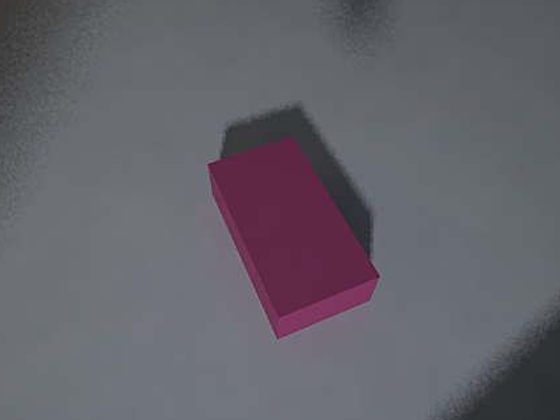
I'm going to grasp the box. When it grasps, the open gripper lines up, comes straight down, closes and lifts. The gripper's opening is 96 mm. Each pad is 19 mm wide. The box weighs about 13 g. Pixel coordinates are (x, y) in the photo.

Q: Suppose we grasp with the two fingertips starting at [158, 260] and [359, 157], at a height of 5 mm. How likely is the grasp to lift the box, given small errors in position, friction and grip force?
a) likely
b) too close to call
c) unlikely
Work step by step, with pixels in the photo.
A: Way in: clear.
The fingers overlap it by 15 mm from their tips.
Width at the pads: 39 mm
Once gripped, the pads press on it about 5° from head-on.
Weight: about 13 g
Center of mass: [285, 229], 17 mm horizontally from the middle of where it's gripped
The pads can hold that.
Answer: a
